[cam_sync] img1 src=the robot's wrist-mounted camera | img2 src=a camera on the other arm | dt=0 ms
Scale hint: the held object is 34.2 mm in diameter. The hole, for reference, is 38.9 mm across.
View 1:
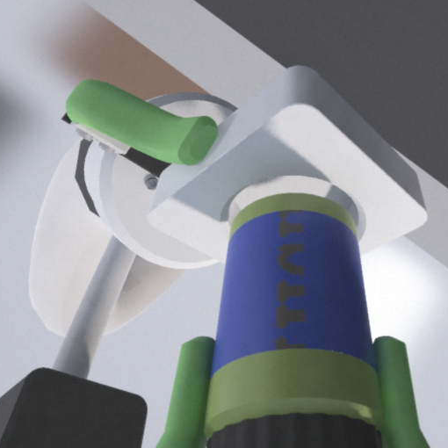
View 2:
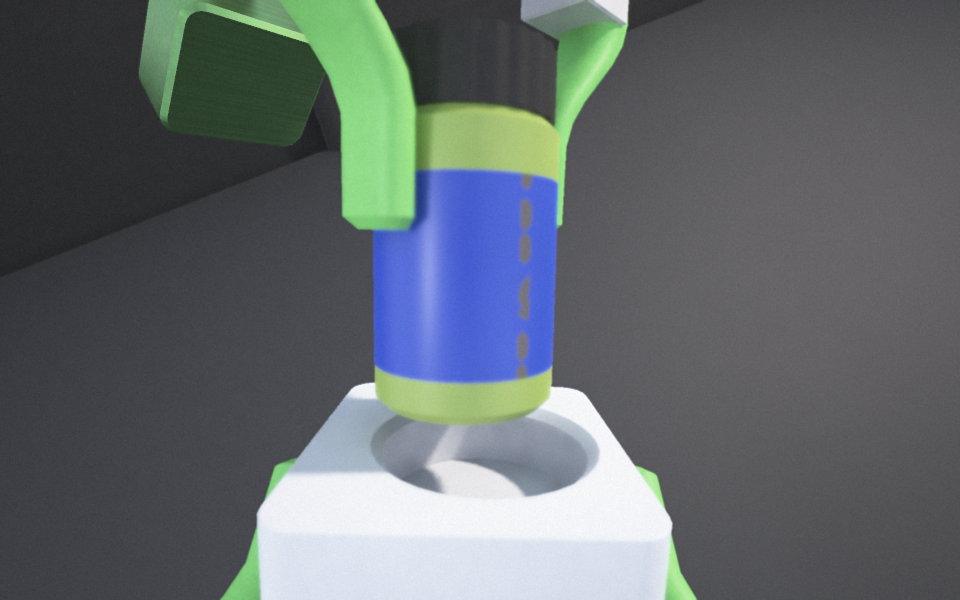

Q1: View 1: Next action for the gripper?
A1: Swing the held object's back end 2° further from the camera, pivoting on its leading end. Shift the held object 6 mm further from the camera. Then slide it straight in.

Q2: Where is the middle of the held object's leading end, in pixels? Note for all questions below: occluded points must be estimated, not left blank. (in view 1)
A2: (293, 231)

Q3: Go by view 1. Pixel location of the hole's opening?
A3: (293, 227)

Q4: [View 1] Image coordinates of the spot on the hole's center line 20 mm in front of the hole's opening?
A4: (292, 286)

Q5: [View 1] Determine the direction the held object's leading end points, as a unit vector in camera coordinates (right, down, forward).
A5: [-0.05, -0.71, 0.71]

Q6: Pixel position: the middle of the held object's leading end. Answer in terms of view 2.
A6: (463, 398)

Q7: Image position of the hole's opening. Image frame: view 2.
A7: (484, 438)

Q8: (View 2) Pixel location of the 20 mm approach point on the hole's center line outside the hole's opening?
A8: (488, 336)

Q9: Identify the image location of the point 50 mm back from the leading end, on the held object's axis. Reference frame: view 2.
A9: (466, 137)

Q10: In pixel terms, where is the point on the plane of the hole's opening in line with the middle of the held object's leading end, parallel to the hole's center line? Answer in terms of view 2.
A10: (462, 429)

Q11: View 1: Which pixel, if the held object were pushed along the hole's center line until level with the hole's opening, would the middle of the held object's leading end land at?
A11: (294, 213)
